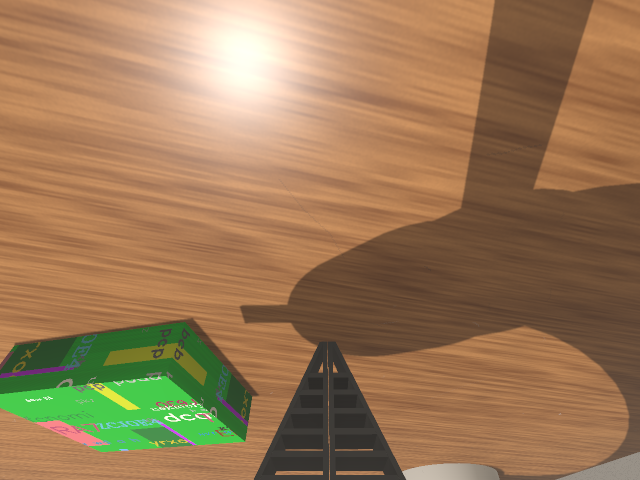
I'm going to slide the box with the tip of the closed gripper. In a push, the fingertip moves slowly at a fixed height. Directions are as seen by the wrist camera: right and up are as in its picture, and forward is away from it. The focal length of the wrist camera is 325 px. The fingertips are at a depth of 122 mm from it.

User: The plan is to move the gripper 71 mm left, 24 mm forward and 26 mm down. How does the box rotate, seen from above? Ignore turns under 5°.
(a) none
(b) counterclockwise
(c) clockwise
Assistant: a

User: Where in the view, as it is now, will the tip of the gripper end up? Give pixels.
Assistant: [169, 389]

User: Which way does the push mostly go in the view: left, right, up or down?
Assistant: left

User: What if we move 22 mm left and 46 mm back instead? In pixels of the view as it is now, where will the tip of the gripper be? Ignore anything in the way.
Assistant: [240, 416]

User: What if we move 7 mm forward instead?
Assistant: [327, 343]
